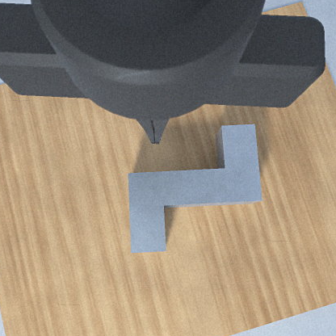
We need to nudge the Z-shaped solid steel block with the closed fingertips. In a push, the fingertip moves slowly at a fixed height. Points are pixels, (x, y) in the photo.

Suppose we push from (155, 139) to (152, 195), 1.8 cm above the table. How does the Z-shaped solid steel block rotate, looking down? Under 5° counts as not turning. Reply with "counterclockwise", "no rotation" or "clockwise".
counterclockwise
